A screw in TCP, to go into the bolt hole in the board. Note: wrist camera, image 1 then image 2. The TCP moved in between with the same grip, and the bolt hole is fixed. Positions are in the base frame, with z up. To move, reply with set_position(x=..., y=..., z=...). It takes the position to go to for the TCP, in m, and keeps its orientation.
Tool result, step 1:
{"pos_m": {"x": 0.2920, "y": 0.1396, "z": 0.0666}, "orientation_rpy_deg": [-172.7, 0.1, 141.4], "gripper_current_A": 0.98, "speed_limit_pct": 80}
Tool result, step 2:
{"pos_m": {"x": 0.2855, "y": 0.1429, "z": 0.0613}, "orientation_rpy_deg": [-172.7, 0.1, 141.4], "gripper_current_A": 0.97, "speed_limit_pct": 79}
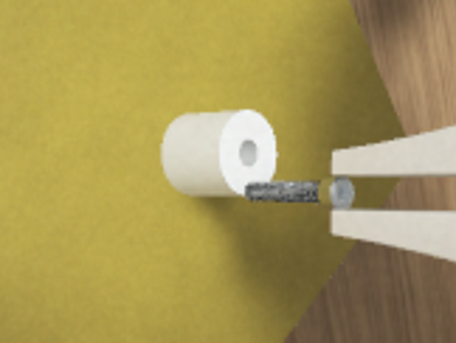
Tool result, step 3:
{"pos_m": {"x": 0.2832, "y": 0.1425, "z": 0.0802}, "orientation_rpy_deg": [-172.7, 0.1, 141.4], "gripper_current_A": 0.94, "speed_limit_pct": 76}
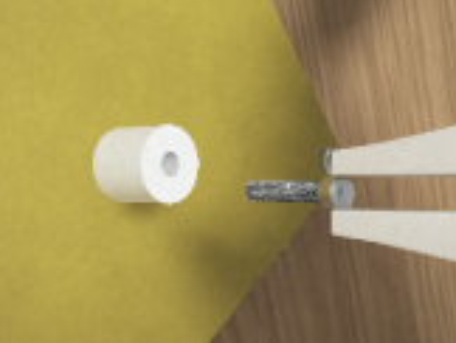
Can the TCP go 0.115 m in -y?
set_position(x=0.2832, y=0.0275, z=0.0802)
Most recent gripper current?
0.94 A
